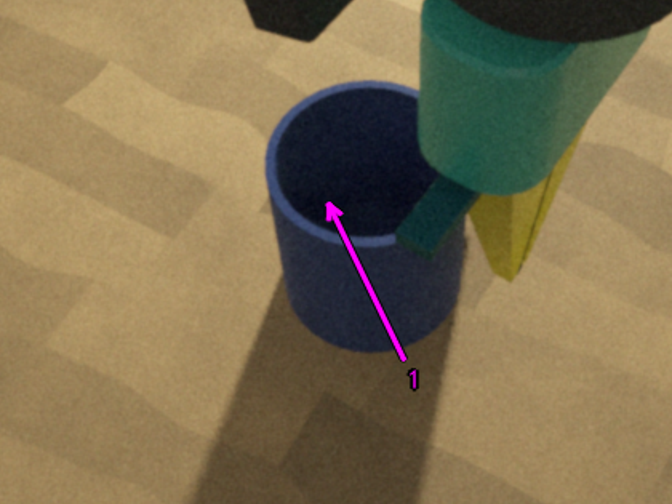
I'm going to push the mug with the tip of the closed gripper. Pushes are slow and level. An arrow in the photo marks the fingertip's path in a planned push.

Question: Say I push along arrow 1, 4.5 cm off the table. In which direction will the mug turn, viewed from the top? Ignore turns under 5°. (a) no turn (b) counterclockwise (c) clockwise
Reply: c
